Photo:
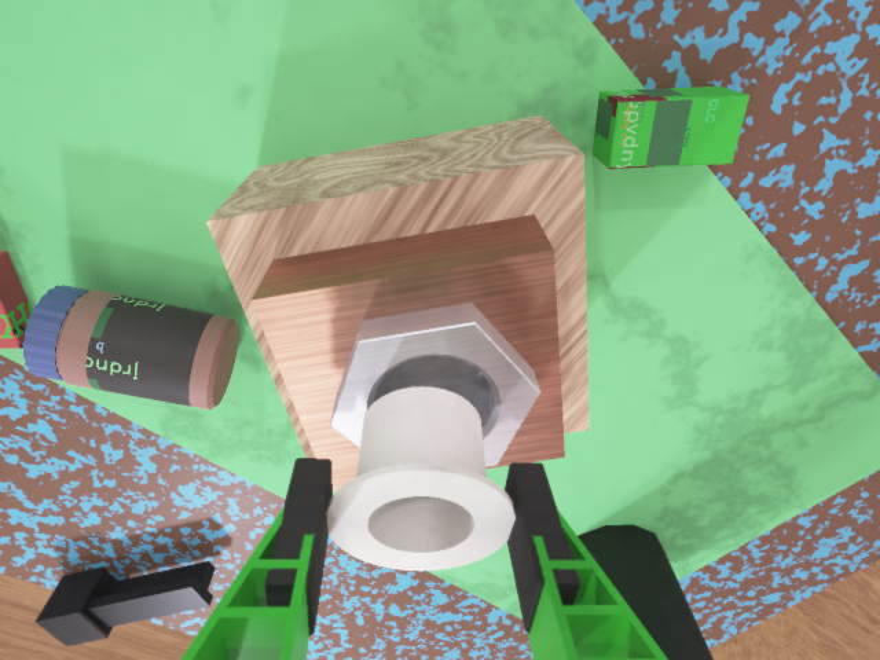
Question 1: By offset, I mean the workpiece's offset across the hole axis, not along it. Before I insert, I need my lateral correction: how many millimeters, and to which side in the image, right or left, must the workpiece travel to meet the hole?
3.9 mm, right
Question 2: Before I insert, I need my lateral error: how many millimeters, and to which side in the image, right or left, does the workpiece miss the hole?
3.9 mm, left
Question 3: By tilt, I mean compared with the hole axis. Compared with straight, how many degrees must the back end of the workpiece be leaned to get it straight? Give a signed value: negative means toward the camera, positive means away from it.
-7.8°
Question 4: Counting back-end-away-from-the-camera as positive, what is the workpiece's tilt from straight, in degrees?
7.8 degrees
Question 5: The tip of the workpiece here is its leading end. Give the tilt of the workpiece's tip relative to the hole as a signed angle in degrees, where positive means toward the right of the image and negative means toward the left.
+1.5°
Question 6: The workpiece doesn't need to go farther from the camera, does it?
No, it doesn't.
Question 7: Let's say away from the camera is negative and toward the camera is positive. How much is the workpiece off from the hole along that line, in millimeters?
-5.0 mm
